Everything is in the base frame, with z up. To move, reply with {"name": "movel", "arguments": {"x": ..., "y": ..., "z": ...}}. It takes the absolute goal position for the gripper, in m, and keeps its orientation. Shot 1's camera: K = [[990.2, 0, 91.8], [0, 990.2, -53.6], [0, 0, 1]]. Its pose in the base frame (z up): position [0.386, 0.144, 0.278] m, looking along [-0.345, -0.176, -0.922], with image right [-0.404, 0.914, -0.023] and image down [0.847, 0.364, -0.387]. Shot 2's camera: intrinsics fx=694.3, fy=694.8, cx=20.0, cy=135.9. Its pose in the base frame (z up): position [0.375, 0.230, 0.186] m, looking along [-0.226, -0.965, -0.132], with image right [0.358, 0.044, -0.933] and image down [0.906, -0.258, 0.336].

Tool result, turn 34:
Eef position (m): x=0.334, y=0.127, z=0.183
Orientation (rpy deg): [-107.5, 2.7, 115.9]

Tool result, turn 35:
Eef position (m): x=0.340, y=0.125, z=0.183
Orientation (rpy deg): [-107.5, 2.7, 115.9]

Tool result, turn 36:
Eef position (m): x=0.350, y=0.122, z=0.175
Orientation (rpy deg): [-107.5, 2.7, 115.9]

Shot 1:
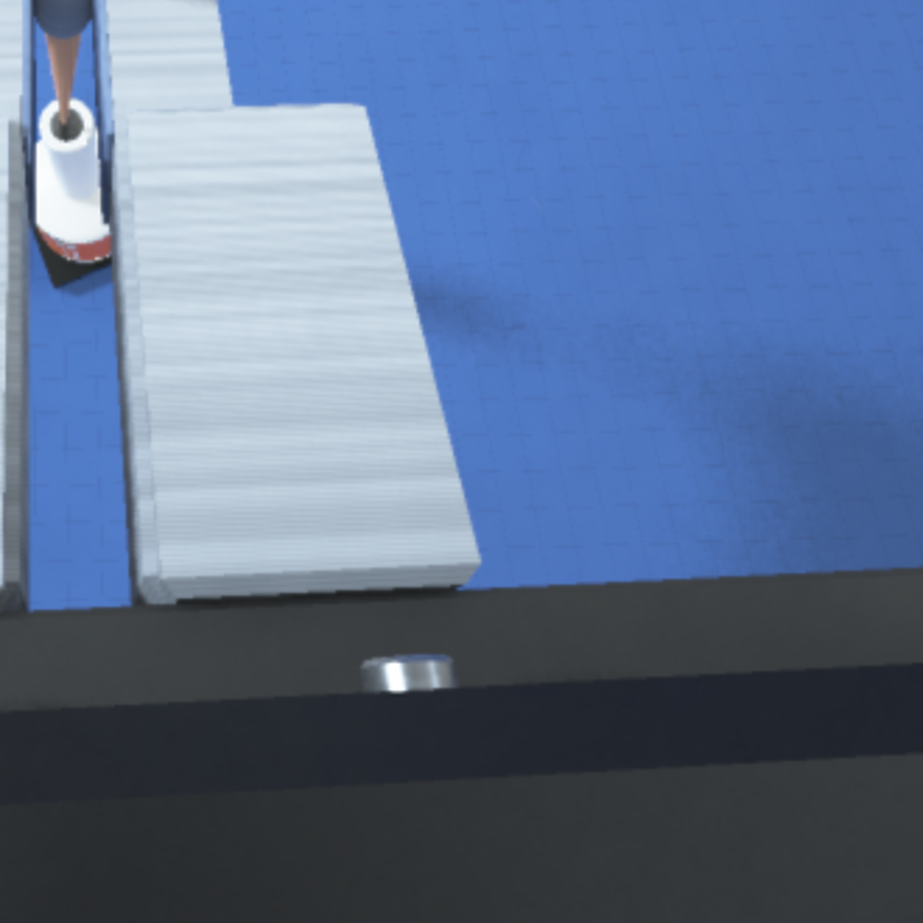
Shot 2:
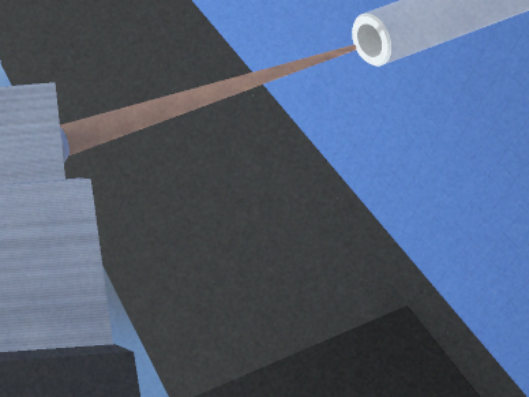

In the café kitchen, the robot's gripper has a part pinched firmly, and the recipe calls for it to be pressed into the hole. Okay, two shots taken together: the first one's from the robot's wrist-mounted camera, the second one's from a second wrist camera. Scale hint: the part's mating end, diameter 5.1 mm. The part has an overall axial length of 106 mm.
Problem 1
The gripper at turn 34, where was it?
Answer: x=0.334, y=0.127, z=0.183
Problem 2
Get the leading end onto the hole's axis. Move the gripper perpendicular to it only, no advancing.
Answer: {"name": "movel", "arguments": {"x": 0.350, "y": 0.122, "z": 0.175}}
